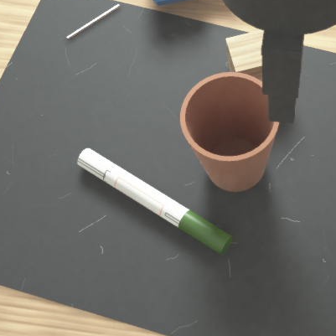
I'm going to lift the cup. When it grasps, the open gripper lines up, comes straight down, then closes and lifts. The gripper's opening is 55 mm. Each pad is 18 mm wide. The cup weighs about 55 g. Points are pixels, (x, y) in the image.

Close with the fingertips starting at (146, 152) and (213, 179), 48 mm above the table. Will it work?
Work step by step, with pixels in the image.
Way in: a finger hits the cup at (211, 158).
Answer: No
